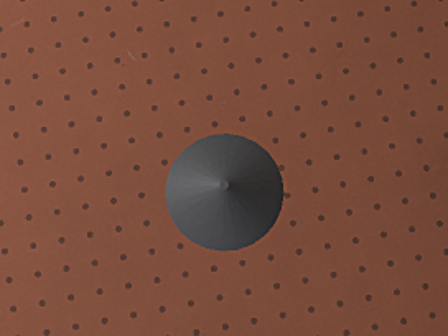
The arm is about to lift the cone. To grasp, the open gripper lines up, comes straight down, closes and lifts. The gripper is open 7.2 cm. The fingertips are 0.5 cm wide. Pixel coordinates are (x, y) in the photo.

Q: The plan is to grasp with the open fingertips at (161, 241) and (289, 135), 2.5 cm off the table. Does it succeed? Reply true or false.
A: false
